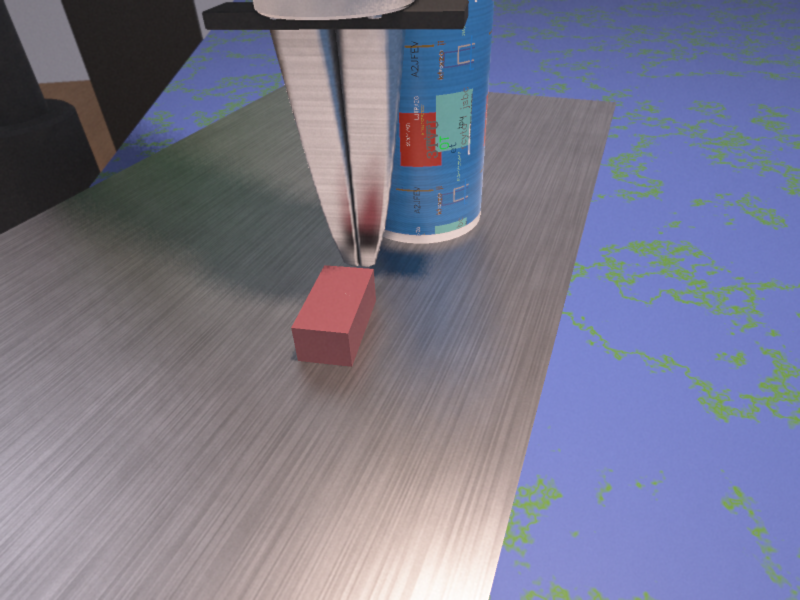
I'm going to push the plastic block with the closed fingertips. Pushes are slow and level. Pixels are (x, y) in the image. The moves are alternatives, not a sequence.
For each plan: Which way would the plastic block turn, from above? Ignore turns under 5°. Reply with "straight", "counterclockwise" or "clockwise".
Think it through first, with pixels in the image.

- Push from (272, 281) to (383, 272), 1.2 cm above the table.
Center of mass: (337, 313)
Looking along the push, its line passes 2.2 cm left of the center of mass.
Pushing on the left turns it clockwise.
Answer: clockwise

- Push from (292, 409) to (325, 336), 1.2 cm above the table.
Center of mass: (337, 313)
Looking along the push, its line passes 0.1 cm right of the center of mass.
That leaves almost no lever to turn it.
Answer: straight

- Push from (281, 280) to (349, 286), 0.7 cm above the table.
Center of mass: (337, 313)
Looking along the push, its line passes 2.1 cm left of the center of mass.
Pushing on the left turns it clockwise.
Answer: clockwise

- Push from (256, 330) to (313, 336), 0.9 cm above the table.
Center of mass: (337, 313)
Looking along the push, its line passes 1.6 cm right of the center of mass.
Pushing on the right turns it counterclockwise.
Answer: counterclockwise

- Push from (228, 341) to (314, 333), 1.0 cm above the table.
Center of mass: (337, 313)
Looking along the push, its line passes 1.3 cm right of the center of mass.
Pushing on the right turns it counterclockwise.
Answer: counterclockwise
